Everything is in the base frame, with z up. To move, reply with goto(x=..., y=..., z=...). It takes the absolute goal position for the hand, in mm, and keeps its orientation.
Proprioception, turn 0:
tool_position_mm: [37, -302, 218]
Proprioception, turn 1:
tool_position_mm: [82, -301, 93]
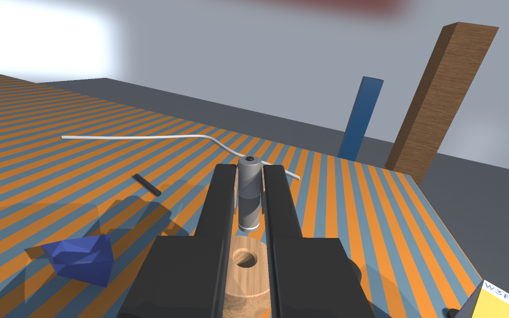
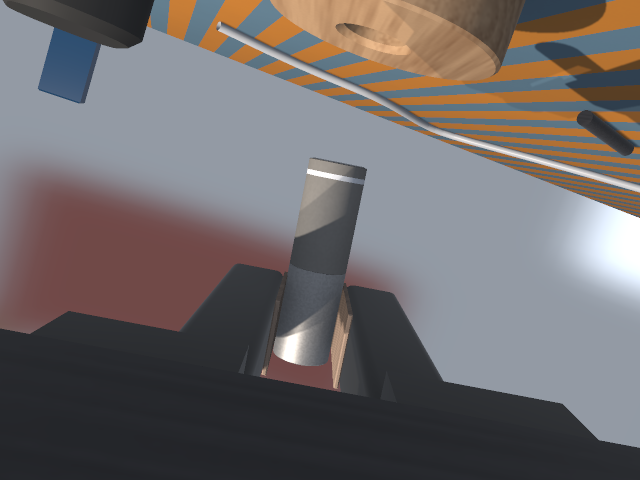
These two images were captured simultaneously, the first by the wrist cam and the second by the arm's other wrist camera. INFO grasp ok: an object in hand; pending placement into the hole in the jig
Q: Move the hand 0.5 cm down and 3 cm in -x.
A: goto(x=52, y=-301, z=88)
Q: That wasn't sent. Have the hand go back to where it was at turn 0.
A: goto(x=37, y=-302, z=218)
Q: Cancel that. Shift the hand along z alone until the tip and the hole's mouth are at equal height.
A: goto(x=82, y=-301, z=63)
